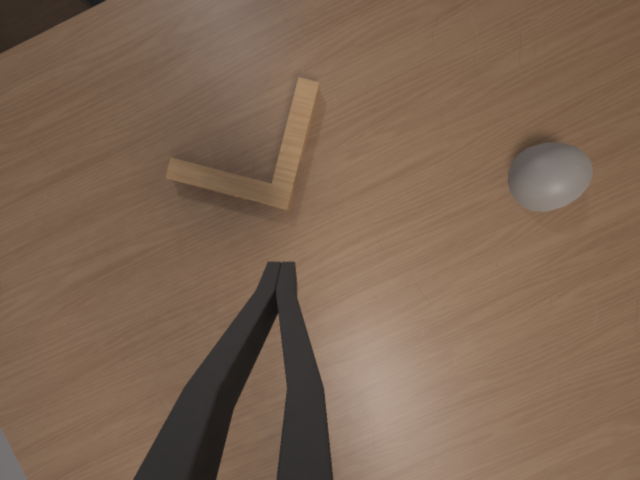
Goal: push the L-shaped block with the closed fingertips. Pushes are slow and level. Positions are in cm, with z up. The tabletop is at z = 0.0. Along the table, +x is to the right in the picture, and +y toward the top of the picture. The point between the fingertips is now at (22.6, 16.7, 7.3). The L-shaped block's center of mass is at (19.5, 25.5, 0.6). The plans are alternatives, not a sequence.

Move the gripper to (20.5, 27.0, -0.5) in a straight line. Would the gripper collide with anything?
Yes.

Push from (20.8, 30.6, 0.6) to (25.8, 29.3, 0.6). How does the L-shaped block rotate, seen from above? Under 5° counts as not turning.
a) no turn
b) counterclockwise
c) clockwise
c

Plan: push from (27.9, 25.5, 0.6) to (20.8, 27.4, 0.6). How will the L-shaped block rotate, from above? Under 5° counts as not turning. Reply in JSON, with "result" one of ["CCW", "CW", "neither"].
{"result": "CCW"}

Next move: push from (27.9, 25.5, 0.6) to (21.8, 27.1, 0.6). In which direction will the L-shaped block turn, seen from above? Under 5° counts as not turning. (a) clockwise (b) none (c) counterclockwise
c
